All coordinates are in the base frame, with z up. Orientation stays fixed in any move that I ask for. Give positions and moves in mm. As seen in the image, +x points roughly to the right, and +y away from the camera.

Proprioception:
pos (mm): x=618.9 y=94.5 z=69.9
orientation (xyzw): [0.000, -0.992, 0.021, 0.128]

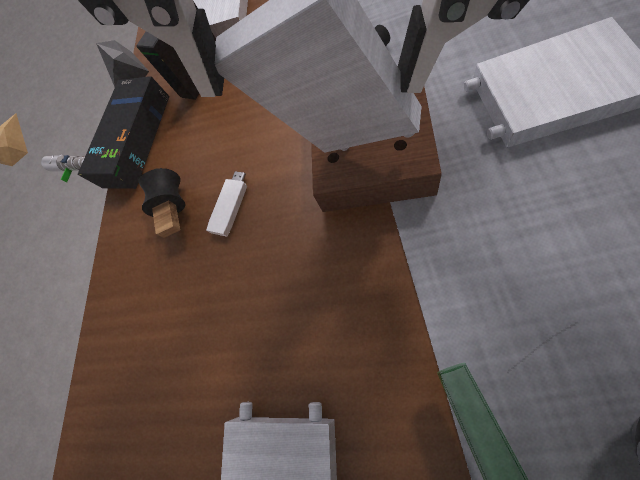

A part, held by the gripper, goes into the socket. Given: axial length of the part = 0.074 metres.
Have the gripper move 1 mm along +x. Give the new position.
x=619.9 y=94.5 z=69.9
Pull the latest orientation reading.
[0.000, -0.992, 0.021, 0.128]
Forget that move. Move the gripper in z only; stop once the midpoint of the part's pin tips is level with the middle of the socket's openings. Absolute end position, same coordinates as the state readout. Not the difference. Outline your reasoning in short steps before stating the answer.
Now at x=618.9 y=94.5 z=69.9
Move by x=0.0 y=0.0 z=-7.1
x: 618.9 + 0.0 = 618.9
y: 94.5 + 0.0 = 94.5
z: 69.9 - 7.1 = 62.8
Final answer: x=618.9 y=94.5 z=62.8
